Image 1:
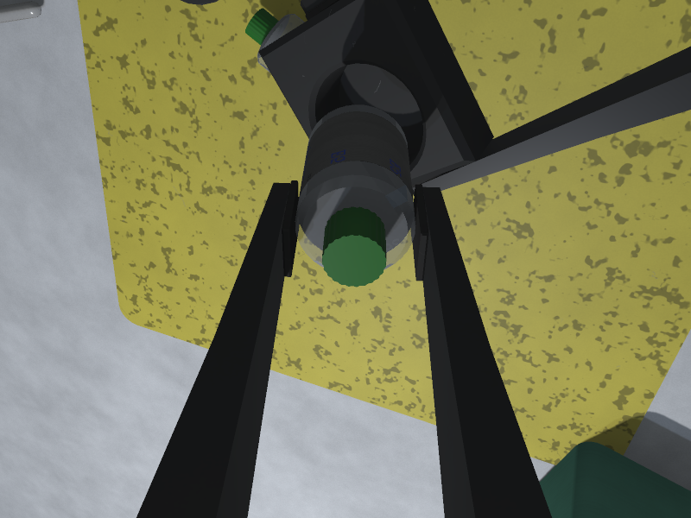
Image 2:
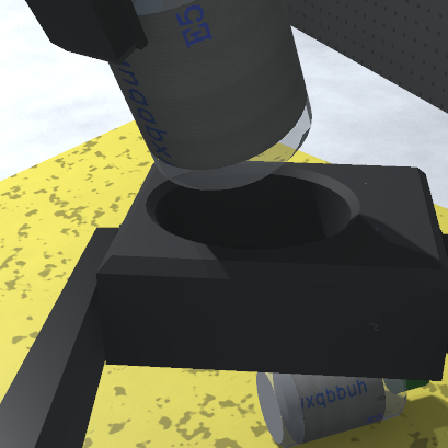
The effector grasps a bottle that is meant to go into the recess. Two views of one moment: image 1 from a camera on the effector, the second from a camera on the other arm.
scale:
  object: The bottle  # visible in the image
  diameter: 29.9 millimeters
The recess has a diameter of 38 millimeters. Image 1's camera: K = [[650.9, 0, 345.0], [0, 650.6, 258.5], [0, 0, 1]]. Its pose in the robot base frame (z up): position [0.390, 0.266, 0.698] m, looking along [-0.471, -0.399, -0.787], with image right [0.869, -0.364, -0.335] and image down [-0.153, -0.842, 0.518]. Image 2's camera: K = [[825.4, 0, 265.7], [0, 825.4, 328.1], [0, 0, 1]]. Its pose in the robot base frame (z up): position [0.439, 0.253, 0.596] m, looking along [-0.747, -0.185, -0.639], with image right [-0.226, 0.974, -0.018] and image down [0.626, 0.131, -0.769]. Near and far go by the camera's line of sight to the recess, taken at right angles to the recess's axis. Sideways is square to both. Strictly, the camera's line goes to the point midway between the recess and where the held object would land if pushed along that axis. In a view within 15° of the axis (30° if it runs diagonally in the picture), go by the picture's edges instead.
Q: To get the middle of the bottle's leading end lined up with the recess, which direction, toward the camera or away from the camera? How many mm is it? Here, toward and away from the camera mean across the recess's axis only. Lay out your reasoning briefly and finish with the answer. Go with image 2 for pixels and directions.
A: Image 2: leading end at (234, 139), recess at (253, 201)
Image 1: leading end at (357, 148), recess at (365, 124)
Let g be the gap along the axis, d the offset away from image 2's camera, and s the offset to the right in image 2
s ≈ -3.6 mm
In image 2 it looks 11.2 mm out along the axis: 0.92 g + 0.39 d = 11.2
In image 1 it looks 6.3 mm out along the axis: 0.57 g + 0.81 d - 0.13 s = 6.3
Solving: g = 13.0 mm, d = -1.9 mm
=> away, 1.9 mm

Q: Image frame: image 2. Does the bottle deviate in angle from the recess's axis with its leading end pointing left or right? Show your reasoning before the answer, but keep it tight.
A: Leading end at (234, 139)
20 mm back along its center line: (201, 46)
If it were straight, that would be at (233, 25)
The difference has a component of 31.4 px left
At about 6.0 px/mm, that's 31.4 / 6.0 = 5.2 mm
Its rear end leans asin(5.2 / 20) = 15° that way, so its leading end points right
=> right

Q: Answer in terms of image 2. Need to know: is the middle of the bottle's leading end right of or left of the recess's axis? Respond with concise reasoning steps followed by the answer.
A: Leading end at (234, 139), recess at (253, 201)
Gap along the axis ≈ 13.1 mm
Pushed straight in, it lands at (234, 205)
Its miss has a component of 18.6 px left
Scale that way ≈ 5.21 px/mm
Offset = 18.6 / 5.21 = 3.6 mm
=> left

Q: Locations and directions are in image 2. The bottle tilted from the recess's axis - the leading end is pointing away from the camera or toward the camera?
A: away
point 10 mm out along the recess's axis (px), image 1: (350, 137)
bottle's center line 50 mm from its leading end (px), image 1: (354, 244)
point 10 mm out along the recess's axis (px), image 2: (253, 151)
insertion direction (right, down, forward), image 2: [-0.01, 0.85, 0.53]
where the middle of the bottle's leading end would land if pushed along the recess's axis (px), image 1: (375, 131)

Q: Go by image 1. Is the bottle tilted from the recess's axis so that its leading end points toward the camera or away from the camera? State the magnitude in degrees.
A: away, 18°

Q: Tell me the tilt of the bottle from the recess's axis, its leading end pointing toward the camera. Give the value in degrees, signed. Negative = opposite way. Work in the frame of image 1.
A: -18
